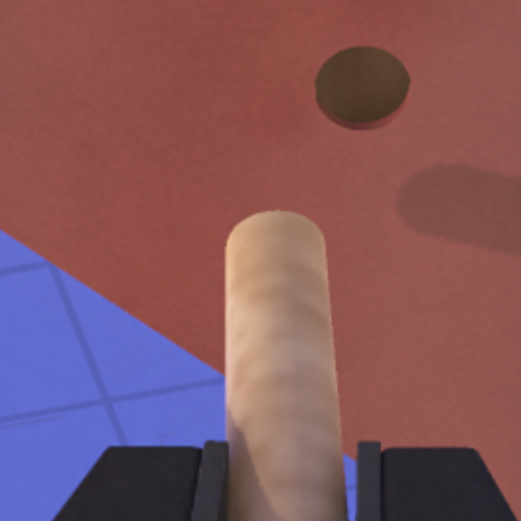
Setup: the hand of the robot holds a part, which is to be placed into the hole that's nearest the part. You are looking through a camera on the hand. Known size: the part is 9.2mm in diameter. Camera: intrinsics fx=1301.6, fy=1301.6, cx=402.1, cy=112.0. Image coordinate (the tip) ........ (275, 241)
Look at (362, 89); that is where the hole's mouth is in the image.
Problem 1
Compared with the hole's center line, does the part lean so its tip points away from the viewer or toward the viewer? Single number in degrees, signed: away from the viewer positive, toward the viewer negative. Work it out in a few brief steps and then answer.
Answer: Tip at (275, 241)
30 mm back along its center line: (287, 509)
If it were straight, that would be at (262, 478)
The difference has a component of 34.5 px away from the viewer
At about 9.63 px/mm, that's 34.5 / 9.63 = 3.6 mm
Its tail end leans asin(3.6 / 30) = 7° that way, so its tip points toward the viewer
=> -7

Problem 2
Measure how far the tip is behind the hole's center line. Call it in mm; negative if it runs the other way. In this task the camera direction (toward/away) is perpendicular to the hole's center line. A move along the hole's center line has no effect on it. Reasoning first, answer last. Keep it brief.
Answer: Tip at (275, 241), hole at (362, 89)
Gap along the axis ≈ 11.9 mm
Pushed straight in, it lands at (279, 172)
Its miss has a component of 83.9 px away from the viewer
Scale that way ≈ 8.58 px/mm
Offset = 83.9 / 8.58 = 9.8 mm
=> 9.8

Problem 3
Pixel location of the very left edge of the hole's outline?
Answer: (314, 88)

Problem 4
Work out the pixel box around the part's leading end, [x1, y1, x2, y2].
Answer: [236, 211, 314, 269]

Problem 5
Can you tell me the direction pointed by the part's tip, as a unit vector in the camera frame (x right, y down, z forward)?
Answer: [-0.11, -0.60, 0.79]
